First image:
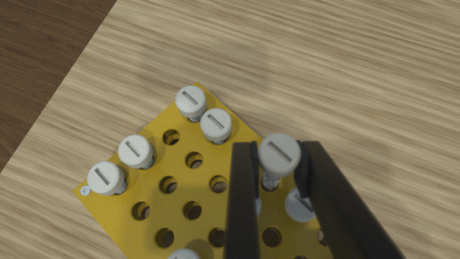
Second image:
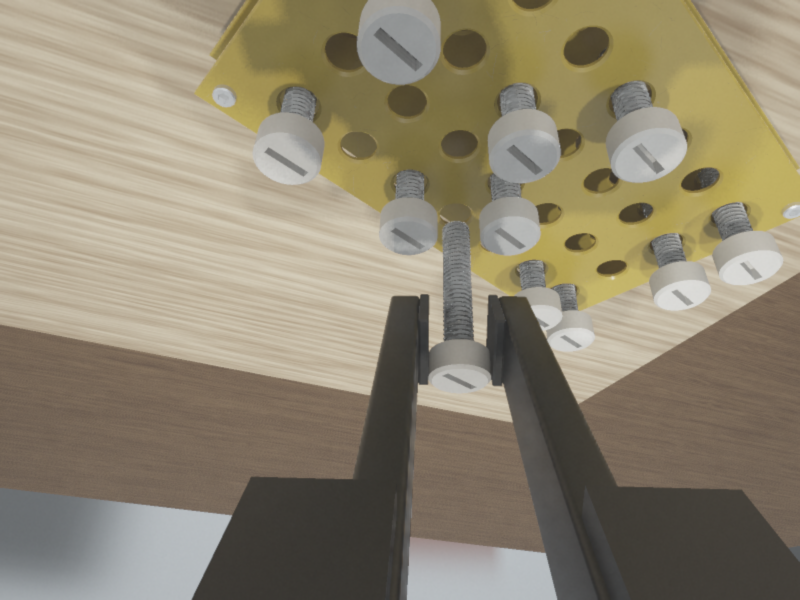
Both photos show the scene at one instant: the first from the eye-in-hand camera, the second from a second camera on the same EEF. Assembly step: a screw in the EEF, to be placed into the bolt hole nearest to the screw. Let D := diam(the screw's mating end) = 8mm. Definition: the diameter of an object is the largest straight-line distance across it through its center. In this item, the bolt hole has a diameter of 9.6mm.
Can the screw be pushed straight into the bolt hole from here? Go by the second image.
Yes. It's lined up and straight, so slide it straight in.
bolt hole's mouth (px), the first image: (269, 183)
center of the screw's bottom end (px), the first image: (270, 181)
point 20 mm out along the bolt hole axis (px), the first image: (272, 173)
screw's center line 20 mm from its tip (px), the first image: (273, 171)
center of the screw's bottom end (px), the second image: (455, 229)
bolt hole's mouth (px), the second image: (455, 216)
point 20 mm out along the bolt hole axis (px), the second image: (456, 270)
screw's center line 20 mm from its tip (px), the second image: (457, 285)
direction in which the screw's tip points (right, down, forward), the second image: [0.04, -0.83, 0.56]
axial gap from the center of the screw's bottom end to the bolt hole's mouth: 5.3 mm
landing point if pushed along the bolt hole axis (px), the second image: (455, 215)
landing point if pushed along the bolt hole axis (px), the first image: (269, 183)
